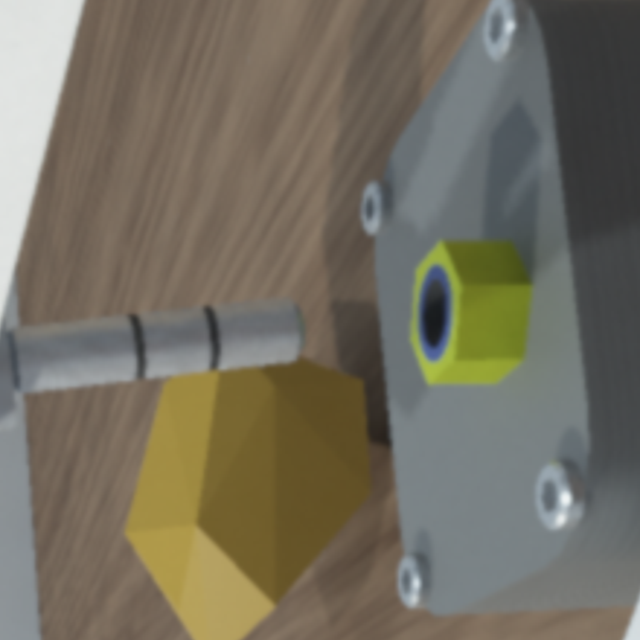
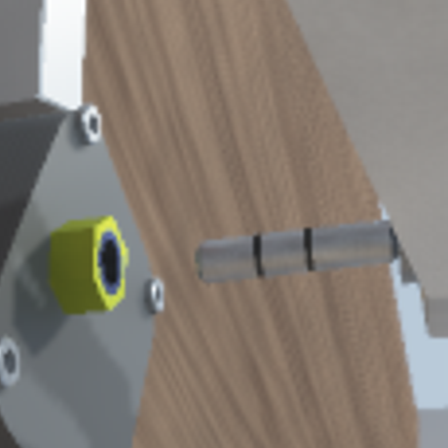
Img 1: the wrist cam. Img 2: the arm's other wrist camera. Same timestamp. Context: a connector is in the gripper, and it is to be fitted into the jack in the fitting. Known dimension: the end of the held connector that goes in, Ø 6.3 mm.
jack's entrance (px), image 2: (110,262)
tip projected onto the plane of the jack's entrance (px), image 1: (426,326)
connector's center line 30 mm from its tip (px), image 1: (5,361)

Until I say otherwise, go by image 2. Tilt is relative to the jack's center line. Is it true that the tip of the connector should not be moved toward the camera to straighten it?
Yes
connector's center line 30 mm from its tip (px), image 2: (397,240)

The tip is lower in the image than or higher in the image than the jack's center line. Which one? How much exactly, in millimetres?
lower, 1.4 mm

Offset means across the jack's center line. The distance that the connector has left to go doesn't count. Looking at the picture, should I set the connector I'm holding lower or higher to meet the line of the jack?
higher
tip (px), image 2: (198,263)
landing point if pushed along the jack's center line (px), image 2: (115,271)
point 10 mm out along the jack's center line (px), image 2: (171,256)

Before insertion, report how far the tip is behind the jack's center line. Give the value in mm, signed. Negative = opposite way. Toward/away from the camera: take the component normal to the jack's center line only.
2.0

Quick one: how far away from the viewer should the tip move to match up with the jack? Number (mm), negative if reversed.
-2.0
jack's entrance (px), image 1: (434,313)
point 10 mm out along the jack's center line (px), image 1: (339,314)

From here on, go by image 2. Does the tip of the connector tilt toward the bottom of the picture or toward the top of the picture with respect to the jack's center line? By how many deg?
down, 2°

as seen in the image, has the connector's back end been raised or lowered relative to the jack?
it's been raised.
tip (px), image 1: (299,328)
